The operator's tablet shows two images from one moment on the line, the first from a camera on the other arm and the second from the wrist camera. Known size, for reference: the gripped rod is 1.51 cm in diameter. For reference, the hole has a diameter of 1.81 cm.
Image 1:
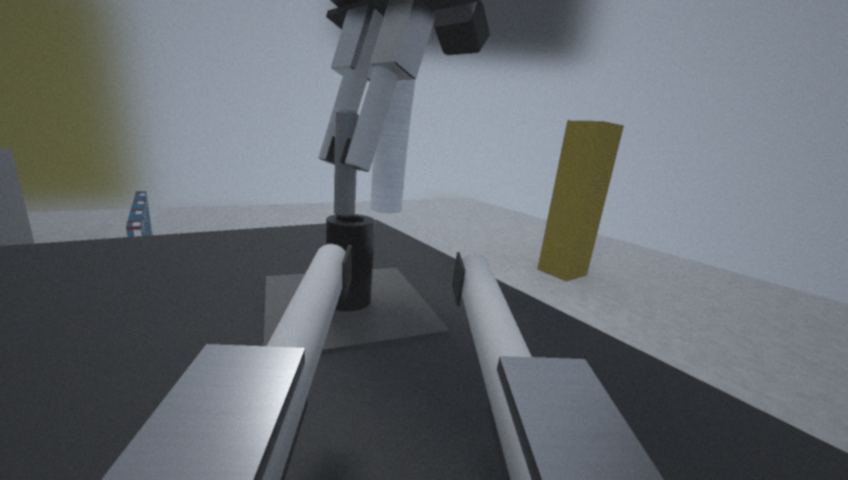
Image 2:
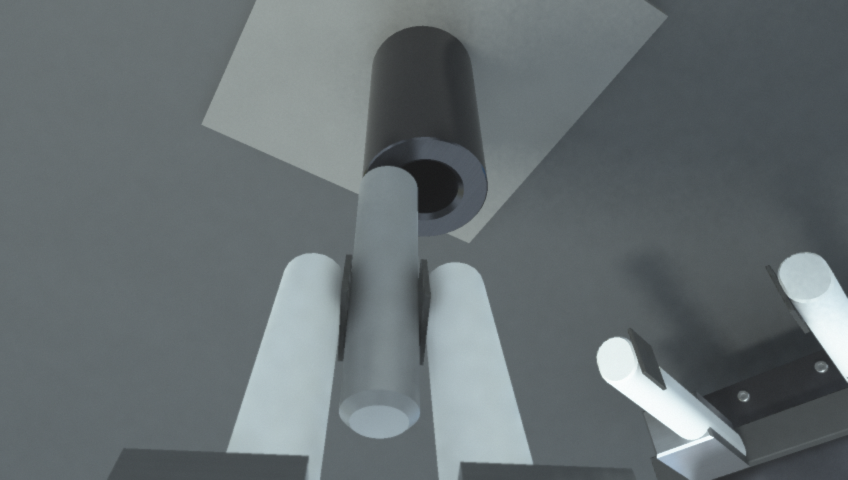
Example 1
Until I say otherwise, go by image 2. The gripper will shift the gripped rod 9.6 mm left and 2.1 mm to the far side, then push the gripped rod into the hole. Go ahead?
Not yet. That move goes the wrong way. Move the gripped rod 9.6 mm right and 2.1 mm to the far side. Then slide it straight in.
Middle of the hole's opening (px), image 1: (351, 218)
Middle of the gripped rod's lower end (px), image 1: (344, 215)
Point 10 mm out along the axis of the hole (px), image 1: (351, 204)
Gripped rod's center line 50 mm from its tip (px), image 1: (346, 143)
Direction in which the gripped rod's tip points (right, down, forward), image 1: [-0.09, 0.95, 0.29]
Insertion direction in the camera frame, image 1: [-0.09, 0.95, 0.29]
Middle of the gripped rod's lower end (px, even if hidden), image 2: (388, 184)
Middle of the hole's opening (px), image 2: (424, 190)
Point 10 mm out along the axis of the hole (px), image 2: (425, 215)
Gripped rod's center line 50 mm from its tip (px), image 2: (382, 333)
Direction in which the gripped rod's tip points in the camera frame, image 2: [-0.01, -0.68, 0.73]
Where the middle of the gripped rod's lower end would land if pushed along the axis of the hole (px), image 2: (388, 184)
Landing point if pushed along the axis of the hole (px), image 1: (344, 215)
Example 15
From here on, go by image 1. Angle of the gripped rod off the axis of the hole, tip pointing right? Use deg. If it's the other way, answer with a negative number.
0
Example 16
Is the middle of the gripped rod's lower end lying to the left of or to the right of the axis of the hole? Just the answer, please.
Left
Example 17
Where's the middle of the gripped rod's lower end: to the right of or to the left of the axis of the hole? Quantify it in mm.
Left, 4.7 mm
